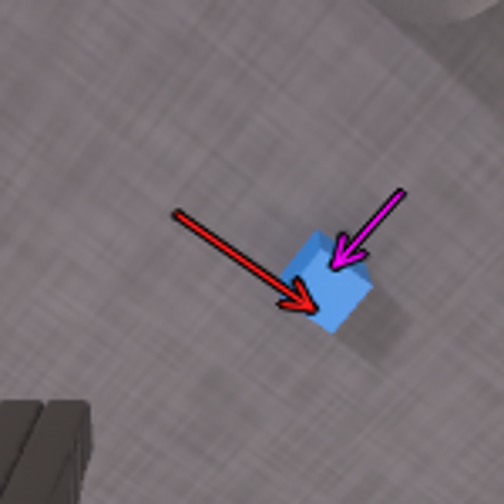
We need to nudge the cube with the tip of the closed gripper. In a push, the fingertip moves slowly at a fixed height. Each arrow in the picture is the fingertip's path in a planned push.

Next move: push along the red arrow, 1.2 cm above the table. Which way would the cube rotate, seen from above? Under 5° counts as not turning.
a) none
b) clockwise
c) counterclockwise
c
